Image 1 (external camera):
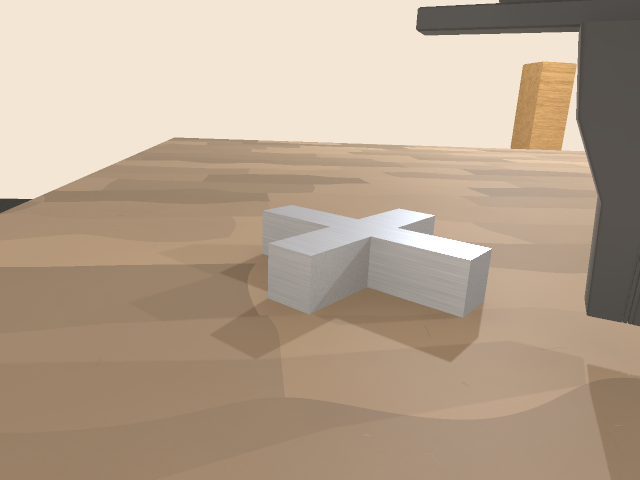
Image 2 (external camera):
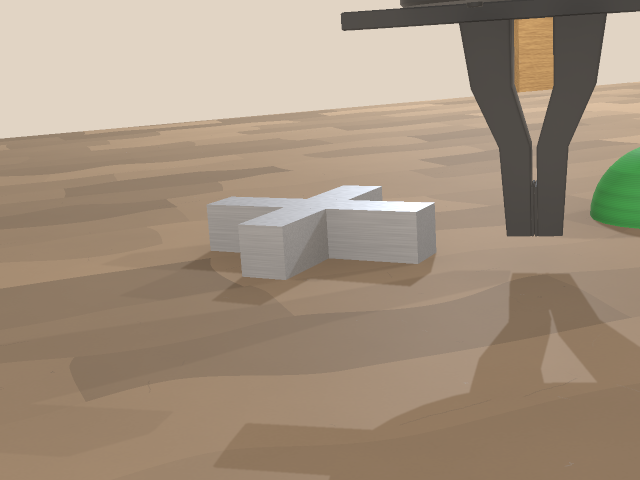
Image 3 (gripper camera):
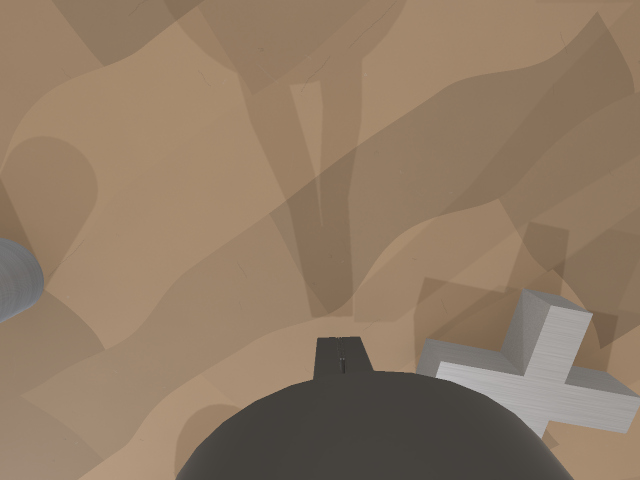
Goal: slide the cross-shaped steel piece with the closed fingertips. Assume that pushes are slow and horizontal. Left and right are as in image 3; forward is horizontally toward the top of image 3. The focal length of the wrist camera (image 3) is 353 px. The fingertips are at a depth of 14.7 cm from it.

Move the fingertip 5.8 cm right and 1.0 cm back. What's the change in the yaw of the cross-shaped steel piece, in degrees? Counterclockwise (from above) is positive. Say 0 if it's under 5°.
0

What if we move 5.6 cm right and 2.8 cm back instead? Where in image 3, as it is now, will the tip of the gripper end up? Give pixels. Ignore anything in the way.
(465, 407)
